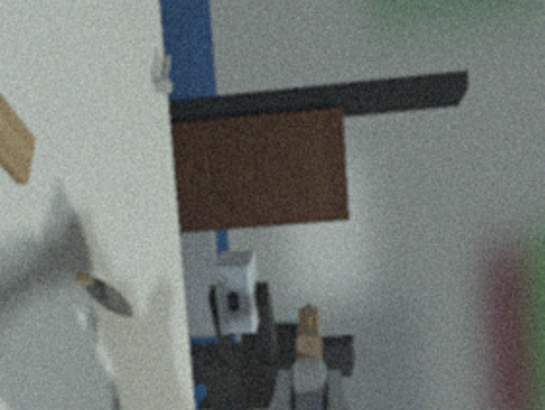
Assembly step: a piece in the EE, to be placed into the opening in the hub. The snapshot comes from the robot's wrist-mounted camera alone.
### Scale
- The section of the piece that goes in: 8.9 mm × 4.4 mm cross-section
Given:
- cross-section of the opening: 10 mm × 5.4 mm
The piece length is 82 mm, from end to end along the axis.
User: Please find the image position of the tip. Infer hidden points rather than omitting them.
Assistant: (309, 313)

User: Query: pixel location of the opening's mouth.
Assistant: (233, 302)

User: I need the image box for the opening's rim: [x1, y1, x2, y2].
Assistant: [226, 291, 239, 312]

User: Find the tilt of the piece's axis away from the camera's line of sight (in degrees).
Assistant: 19.3

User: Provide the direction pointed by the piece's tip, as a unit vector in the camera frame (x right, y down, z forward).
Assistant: [0.00, -0.39, 0.92]

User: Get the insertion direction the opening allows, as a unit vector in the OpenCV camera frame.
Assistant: [0.03, -0.46, 0.89]

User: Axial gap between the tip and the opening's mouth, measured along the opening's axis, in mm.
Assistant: 11.2 mm

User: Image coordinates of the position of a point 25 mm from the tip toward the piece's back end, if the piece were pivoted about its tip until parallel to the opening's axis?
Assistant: (307, 340)

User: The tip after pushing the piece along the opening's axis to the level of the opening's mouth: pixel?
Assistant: (310, 302)

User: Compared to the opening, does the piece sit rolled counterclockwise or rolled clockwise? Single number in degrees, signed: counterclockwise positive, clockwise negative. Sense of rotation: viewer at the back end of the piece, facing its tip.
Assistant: -2.8

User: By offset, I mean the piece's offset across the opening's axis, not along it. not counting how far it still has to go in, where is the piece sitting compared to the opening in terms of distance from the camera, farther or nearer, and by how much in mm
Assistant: nearer, 7.8 mm

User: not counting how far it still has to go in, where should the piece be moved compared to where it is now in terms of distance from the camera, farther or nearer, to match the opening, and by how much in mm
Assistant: farther, 7.8 mm

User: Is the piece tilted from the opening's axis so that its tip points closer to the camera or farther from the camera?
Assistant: farther

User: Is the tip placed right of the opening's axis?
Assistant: yes

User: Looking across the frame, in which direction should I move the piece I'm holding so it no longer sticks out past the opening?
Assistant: To the left.

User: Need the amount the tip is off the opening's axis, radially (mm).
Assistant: 33.0
